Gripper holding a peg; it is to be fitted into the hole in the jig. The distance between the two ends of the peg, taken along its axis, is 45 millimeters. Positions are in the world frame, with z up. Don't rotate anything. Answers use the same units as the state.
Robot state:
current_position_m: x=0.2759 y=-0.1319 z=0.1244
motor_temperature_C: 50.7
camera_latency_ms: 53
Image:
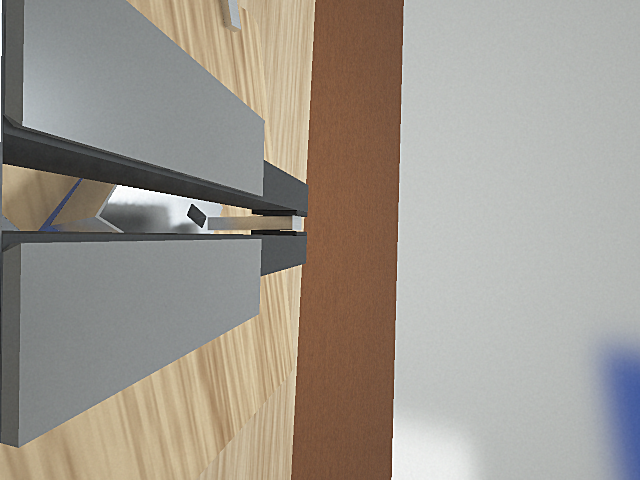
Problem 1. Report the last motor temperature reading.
50.7 C
